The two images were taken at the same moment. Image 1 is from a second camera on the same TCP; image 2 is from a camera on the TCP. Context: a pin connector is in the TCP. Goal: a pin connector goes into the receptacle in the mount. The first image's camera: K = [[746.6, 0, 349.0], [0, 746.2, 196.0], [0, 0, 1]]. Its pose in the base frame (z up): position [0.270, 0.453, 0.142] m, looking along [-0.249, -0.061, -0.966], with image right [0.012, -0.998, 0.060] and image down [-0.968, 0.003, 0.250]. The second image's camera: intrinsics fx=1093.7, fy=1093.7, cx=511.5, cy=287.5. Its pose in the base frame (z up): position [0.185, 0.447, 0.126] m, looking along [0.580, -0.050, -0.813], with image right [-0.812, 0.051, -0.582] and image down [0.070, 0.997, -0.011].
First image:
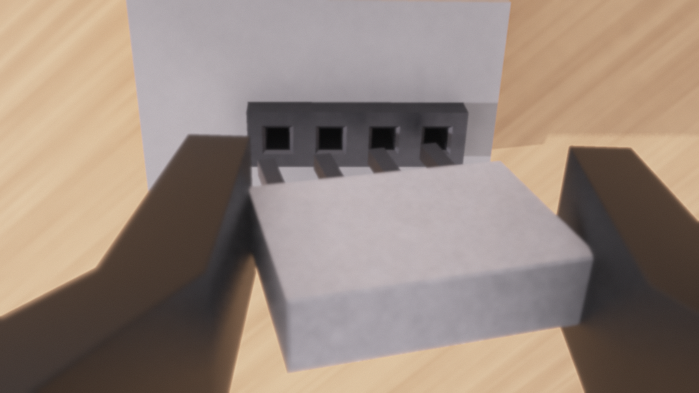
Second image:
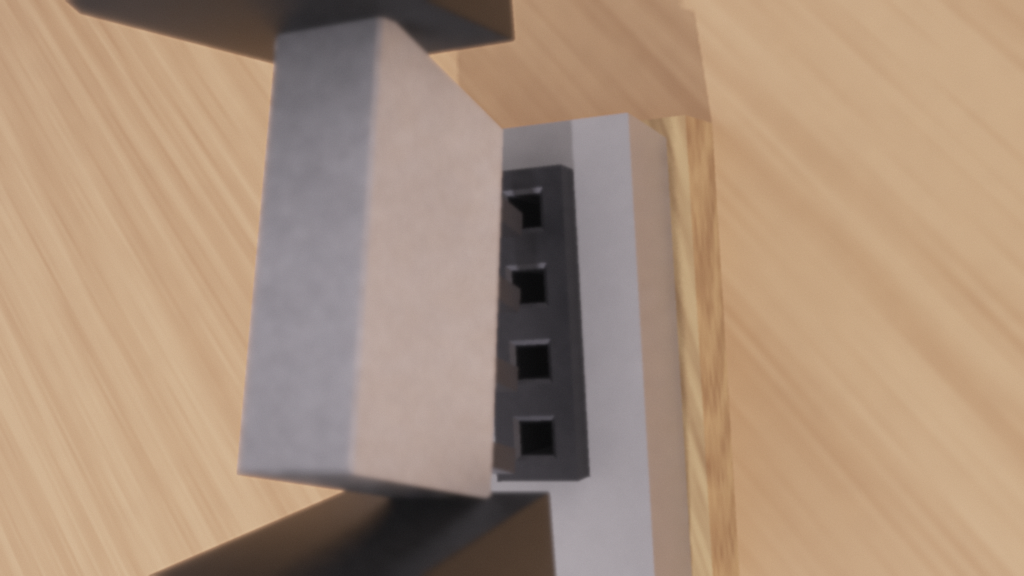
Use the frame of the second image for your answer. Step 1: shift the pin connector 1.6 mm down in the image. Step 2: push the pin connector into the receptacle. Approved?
Not yet. That move goes the wrong way. Tilt the pin connector's back end 12.5 degrees down in the image, pivoting on its leading end. Move the pin connector 1.6 mm up in the image. Then push it straight in.
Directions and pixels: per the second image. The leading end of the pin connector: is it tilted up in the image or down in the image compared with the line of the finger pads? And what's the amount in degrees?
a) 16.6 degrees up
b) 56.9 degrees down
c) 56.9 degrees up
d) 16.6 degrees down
d
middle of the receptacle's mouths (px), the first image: (357, 140)
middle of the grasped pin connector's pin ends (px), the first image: (349, 158)
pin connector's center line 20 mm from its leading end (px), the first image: (393, 229)
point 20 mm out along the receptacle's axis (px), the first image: (367, 204)
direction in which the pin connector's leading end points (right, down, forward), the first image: [-0.27, -0.47, 0.84]
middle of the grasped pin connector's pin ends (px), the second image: (507, 340)
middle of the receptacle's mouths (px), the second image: (528, 324)
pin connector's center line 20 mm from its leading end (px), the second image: (419, 292)
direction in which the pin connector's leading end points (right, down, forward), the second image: [0.37, 0.24, 0.90]
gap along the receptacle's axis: 6.4 mm
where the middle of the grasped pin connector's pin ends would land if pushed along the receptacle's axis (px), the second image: (529, 339)
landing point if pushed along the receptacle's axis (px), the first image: (346, 140)
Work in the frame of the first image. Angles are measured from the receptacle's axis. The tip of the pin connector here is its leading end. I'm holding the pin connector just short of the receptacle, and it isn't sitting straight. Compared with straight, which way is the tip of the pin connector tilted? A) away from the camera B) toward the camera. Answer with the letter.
B
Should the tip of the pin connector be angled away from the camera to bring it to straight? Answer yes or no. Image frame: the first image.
yes
